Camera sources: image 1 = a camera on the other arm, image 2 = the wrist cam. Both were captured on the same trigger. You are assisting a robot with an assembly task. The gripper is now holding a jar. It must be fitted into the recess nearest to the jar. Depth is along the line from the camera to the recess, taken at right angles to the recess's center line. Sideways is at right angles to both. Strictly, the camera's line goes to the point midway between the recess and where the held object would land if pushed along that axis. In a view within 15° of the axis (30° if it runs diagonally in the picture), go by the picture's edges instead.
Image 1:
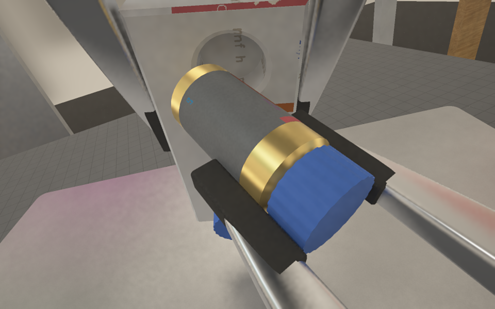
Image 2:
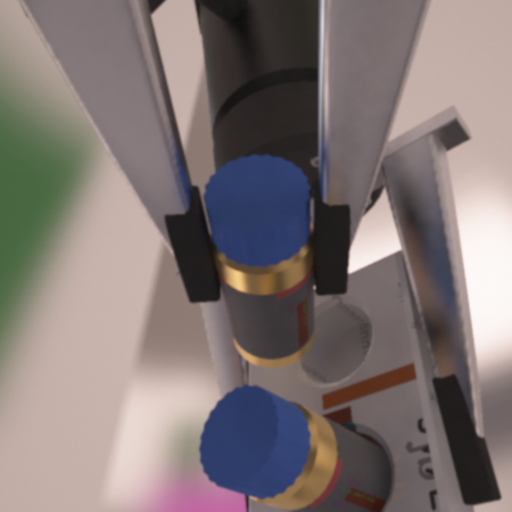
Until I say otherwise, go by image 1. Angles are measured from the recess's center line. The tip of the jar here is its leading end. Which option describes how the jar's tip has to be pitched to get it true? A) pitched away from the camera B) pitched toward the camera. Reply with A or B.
B
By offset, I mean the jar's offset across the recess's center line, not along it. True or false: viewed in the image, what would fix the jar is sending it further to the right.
True
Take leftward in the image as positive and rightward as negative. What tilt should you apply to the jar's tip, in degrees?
-34.2°
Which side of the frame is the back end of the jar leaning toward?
Right
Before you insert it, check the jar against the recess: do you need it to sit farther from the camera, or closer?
Closer
